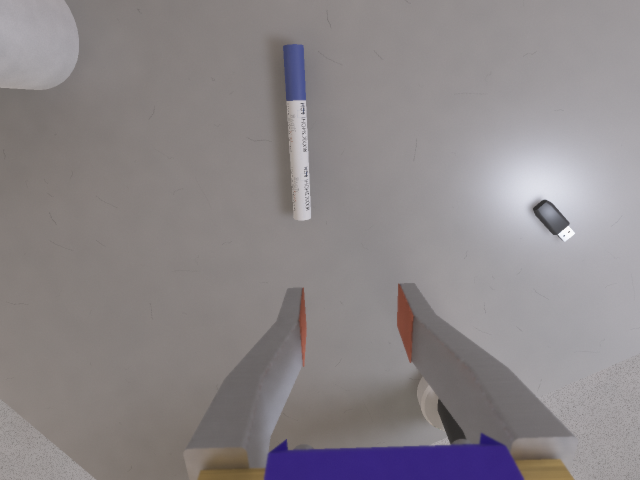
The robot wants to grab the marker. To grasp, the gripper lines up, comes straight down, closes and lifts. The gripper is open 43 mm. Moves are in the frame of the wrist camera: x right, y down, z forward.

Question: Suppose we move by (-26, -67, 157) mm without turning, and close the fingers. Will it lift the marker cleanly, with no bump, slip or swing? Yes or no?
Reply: Yes

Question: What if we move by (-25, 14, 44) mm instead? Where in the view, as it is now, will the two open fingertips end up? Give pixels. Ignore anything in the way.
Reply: (265, 318) and (338, 315)

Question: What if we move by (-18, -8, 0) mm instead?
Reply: (266, 291) and (358, 288)
